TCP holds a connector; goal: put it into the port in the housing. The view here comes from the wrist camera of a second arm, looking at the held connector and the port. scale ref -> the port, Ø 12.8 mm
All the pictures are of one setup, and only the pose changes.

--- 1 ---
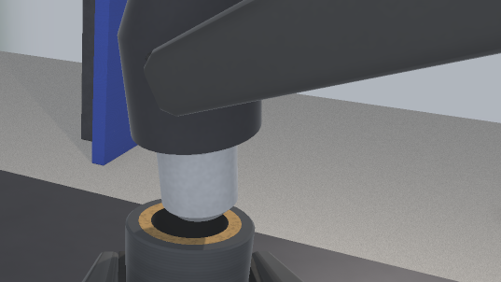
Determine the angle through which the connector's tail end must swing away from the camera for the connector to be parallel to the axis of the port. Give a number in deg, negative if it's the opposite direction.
7.7
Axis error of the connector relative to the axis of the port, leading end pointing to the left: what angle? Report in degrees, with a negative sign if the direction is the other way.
-6.3

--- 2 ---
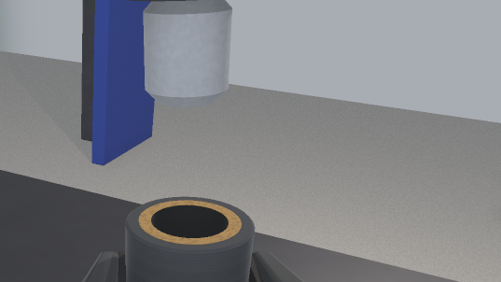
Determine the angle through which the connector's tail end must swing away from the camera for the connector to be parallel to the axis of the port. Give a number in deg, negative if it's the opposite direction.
0.9
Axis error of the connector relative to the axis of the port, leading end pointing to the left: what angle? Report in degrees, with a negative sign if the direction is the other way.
-1.9

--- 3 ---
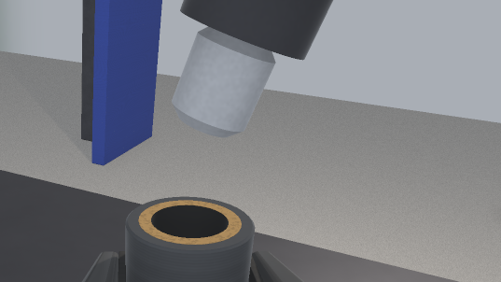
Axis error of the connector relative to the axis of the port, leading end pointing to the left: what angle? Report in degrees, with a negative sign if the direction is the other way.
19.0

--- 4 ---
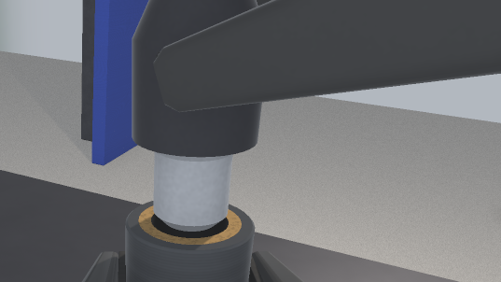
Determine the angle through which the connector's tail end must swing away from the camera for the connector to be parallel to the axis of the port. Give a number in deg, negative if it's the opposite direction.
-0.1
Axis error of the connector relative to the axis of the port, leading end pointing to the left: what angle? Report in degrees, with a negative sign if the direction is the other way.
0.0

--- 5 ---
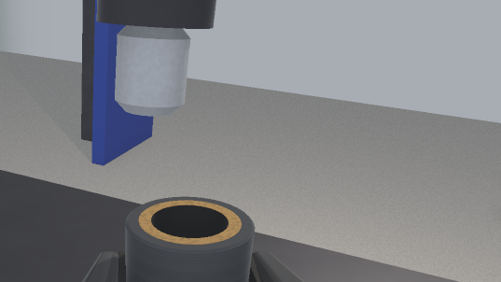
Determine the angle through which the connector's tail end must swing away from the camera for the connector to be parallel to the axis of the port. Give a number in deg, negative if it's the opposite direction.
-3.1
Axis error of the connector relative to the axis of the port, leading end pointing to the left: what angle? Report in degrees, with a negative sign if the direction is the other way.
3.1
